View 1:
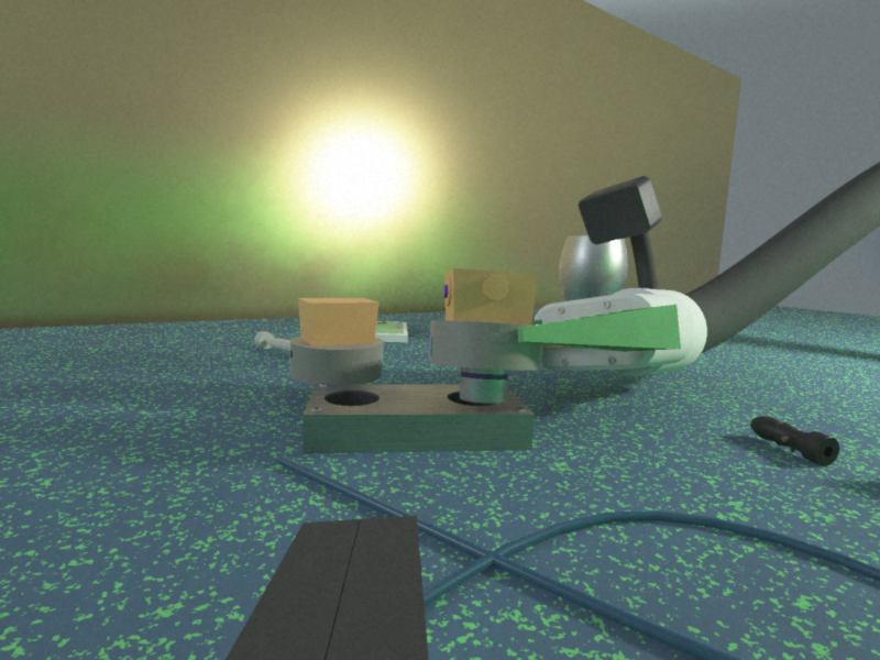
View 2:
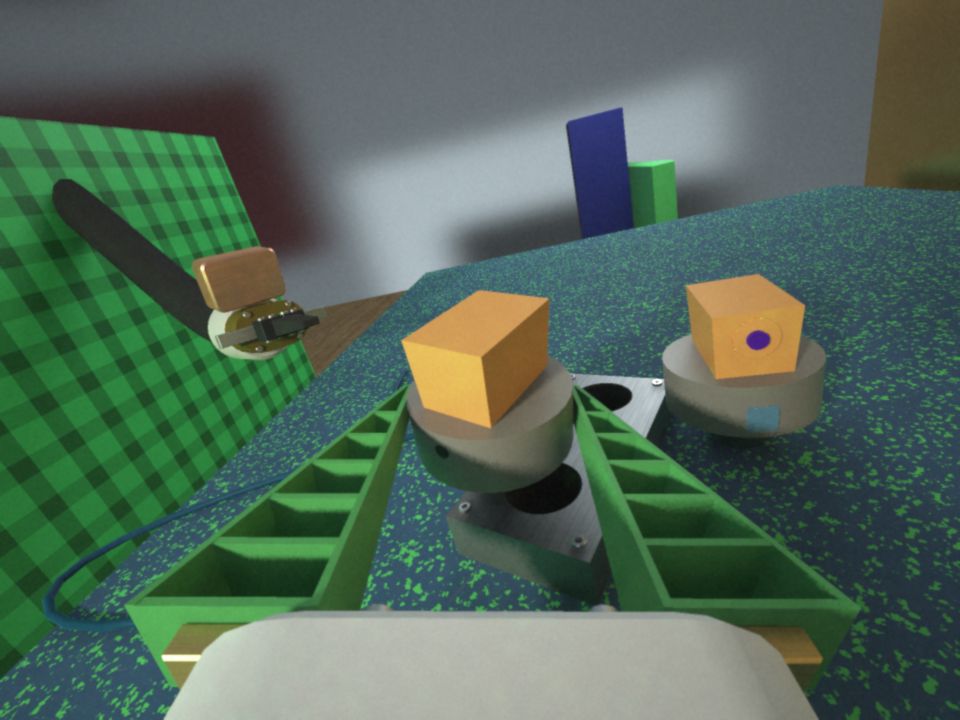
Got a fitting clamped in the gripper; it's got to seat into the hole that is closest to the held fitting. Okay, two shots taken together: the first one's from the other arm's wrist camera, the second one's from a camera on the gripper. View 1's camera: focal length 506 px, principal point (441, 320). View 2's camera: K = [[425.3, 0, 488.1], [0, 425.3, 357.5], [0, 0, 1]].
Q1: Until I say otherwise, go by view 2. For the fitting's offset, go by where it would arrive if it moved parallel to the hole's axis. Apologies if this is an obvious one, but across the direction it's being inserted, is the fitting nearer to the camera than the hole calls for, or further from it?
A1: further
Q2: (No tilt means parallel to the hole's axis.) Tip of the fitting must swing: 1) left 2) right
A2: 2
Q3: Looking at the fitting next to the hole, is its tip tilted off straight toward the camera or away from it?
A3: Its tip is tilted off away from the camera.
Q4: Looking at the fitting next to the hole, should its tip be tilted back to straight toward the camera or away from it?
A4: Its tip should be tilted back toward the camera.
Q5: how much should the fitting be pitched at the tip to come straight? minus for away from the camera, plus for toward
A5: +7°
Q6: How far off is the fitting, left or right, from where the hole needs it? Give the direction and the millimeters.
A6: 15 mm left
